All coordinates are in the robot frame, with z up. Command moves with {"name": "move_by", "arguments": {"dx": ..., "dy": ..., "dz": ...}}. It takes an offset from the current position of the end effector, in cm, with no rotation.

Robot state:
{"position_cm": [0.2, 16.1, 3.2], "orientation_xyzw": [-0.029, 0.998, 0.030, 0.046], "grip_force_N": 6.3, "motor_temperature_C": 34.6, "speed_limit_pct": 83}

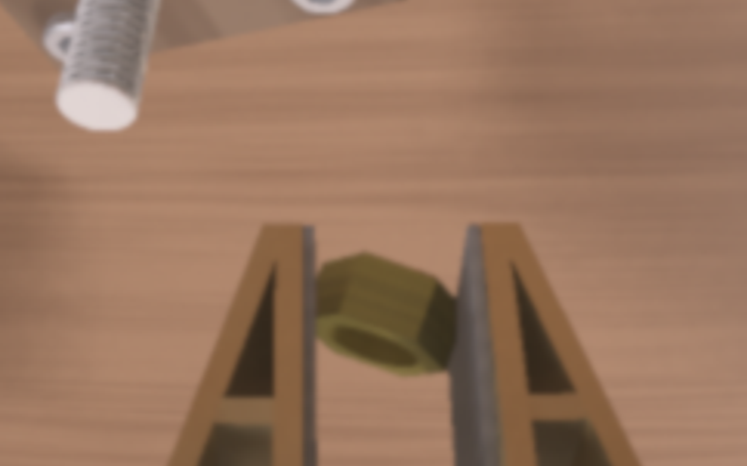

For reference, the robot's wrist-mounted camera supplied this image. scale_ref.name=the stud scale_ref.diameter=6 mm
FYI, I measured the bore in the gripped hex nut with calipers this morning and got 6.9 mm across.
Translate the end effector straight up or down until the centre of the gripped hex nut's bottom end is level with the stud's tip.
{"name": "move_by", "arguments": {"dx": 0.0, "dy": 0.0, "dz": -0.7}}

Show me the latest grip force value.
6.3 N

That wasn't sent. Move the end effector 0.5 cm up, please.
{"name": "move_by", "arguments": {"dx": 0.0, "dy": 0.0, "dz": 0.5}}
